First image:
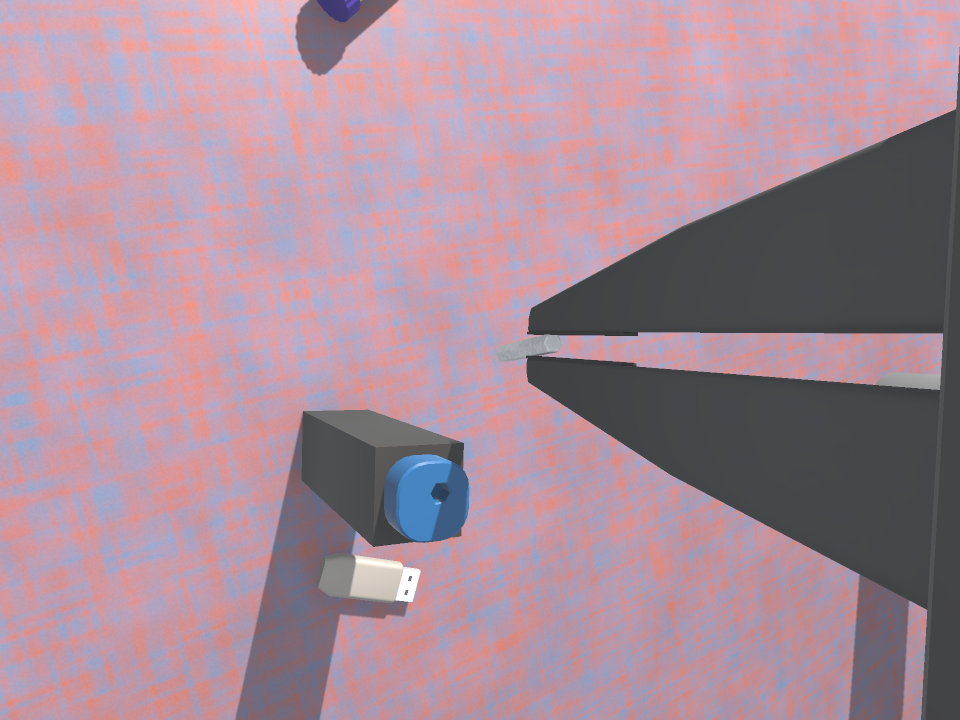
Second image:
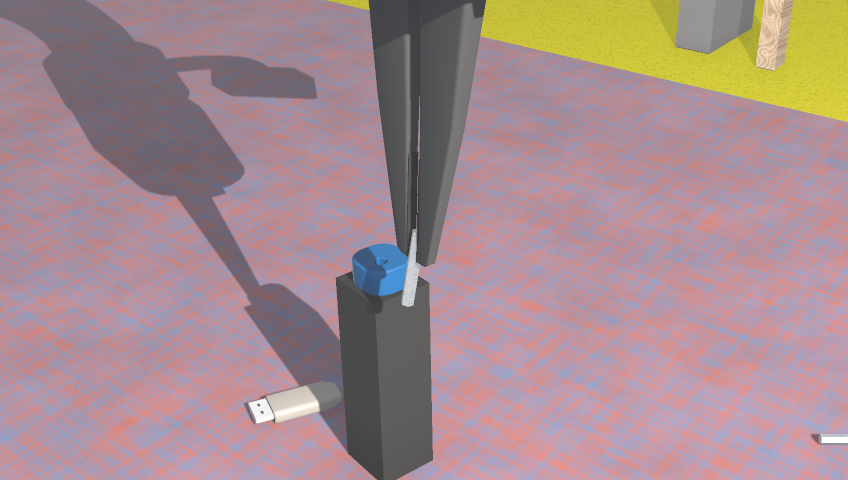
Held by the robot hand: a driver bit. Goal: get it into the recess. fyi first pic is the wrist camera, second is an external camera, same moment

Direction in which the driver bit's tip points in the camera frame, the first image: [-0.34, 0.07, 0.94]
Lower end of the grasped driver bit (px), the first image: [503, 353]
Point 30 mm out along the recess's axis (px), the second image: [377, 196]
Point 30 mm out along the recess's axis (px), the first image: [490, 520]
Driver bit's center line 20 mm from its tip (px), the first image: [532, 347]
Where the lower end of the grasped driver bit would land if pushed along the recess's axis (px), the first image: [495, 353]
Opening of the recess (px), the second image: [380, 260]
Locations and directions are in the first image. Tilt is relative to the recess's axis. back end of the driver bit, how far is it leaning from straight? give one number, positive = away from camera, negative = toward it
-8.2°
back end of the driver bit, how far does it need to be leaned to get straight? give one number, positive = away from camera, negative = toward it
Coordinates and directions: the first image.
+8.2°
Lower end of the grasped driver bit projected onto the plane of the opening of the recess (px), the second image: [407, 314]
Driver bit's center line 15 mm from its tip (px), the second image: [412, 270]
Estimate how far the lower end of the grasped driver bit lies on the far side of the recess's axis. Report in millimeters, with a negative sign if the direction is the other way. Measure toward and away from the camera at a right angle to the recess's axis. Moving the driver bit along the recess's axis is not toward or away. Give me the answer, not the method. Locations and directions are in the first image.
4.6
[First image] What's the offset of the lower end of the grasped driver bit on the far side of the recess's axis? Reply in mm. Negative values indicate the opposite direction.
4.6
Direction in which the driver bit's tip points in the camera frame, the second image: [-0.14, 0.86, 0.50]
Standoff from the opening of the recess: 5.0 mm
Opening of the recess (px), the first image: [441, 493]
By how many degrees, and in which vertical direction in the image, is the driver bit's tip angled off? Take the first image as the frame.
4.4° down
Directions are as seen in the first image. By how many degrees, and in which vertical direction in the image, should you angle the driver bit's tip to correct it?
4.4° up
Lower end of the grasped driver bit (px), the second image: [407, 303]
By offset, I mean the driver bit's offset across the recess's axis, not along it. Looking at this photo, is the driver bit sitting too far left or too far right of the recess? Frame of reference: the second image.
It's sitting too far right.
